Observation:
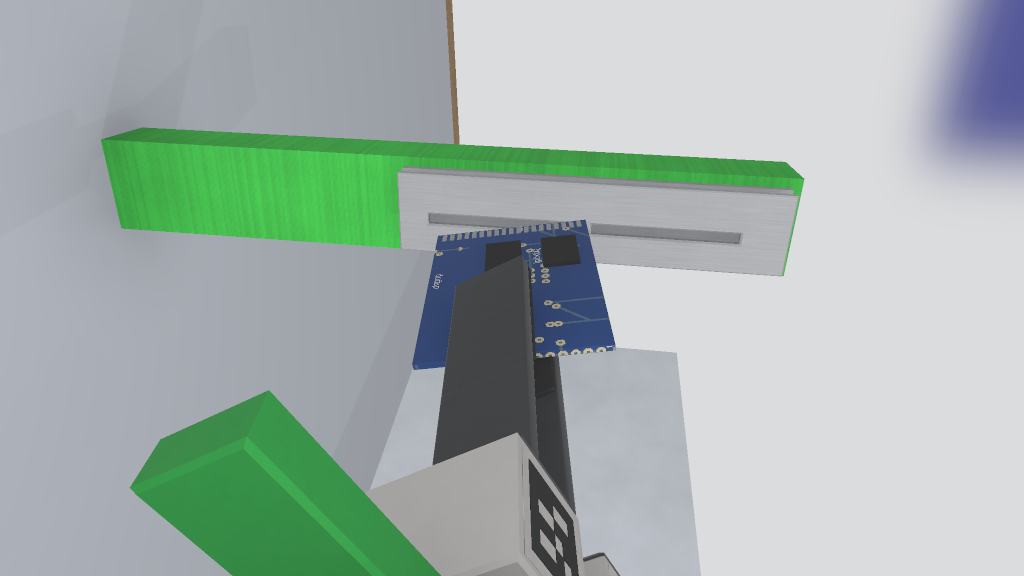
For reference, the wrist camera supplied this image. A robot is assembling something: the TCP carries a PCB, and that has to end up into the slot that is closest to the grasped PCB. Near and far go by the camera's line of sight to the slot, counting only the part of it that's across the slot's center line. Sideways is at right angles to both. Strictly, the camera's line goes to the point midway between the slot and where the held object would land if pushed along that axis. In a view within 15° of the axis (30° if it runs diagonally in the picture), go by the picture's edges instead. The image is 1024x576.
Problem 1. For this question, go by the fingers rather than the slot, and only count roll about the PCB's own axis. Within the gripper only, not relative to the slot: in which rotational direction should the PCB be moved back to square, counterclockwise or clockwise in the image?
Counterclockwise
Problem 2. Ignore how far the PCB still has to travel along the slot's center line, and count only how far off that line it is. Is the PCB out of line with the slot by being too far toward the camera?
Yes
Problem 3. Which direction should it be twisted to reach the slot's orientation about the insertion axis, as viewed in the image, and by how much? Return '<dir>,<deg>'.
clockwise,8
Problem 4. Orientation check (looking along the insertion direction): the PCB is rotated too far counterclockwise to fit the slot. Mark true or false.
True
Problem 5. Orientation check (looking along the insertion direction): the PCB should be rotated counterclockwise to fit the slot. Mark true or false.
False
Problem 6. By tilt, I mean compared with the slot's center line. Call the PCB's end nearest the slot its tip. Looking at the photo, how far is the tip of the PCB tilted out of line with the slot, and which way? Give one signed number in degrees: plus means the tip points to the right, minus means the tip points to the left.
-9°
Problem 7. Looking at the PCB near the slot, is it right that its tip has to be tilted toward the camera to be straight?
No
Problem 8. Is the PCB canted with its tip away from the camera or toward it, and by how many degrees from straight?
Tip toward the camera, 4°
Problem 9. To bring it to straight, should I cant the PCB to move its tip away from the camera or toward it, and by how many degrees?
Tip away from the camera, 4°
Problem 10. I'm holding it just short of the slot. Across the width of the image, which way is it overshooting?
To the right.
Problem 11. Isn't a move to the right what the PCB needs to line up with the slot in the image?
No
